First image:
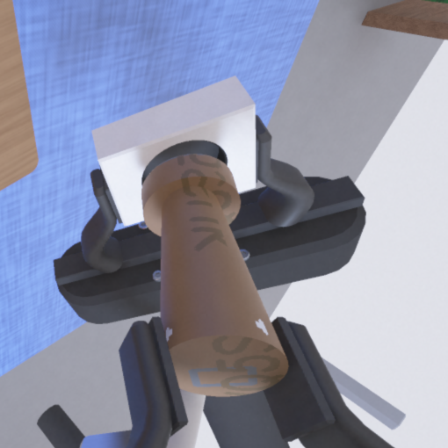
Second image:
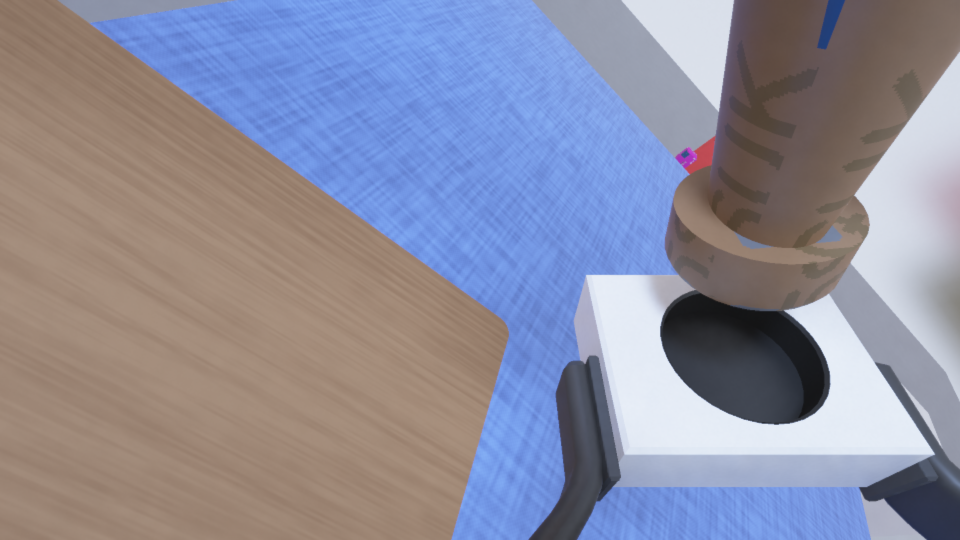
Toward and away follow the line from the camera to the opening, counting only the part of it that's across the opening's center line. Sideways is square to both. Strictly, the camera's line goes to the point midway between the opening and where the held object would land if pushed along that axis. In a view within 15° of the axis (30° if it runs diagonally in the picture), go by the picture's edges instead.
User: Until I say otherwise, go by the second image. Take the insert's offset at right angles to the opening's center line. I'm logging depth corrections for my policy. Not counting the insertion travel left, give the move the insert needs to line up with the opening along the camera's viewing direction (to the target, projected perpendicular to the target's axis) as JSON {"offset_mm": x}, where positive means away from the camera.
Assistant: {"offset_mm": -5}

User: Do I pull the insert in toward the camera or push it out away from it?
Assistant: Pull it in toward the camera, 5 mm.

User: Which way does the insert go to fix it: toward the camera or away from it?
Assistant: Toward the camera, 5 mm.

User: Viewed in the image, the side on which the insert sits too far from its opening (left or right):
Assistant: Left

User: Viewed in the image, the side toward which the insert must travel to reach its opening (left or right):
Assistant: Right

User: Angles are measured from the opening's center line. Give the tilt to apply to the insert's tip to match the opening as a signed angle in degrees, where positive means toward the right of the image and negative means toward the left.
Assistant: -8°

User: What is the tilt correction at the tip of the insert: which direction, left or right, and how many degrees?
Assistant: Left, 8°

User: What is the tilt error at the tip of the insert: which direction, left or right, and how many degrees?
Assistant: Right, 8°
